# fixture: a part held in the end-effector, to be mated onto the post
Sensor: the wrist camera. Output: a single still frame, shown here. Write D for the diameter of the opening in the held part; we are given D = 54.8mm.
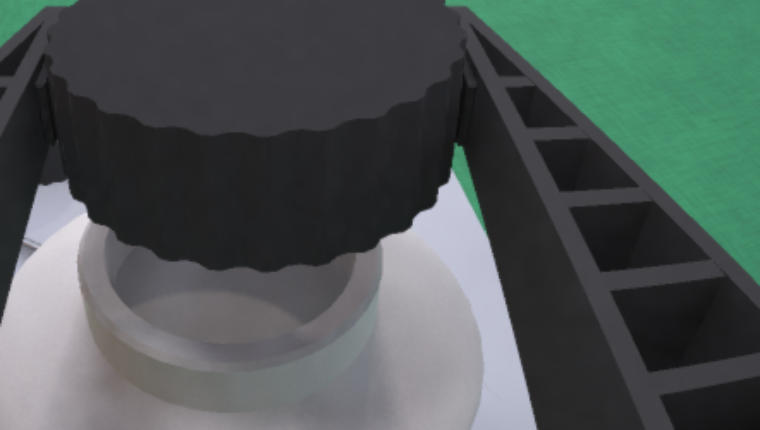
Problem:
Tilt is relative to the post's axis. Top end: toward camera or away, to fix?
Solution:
toward
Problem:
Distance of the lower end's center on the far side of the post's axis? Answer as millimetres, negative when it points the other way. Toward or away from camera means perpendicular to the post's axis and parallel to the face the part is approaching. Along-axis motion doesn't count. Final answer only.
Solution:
-2
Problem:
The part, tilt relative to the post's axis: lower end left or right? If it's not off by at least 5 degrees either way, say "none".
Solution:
none
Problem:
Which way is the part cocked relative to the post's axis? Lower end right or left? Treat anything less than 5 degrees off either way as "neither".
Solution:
neither
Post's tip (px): [229, 244]
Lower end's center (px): [257, 140]
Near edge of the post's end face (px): [229, 362]
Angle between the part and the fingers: 94 degrees
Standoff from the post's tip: 24 mm
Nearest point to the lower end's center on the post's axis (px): [226, 133]
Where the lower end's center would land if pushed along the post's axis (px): [257, 252]
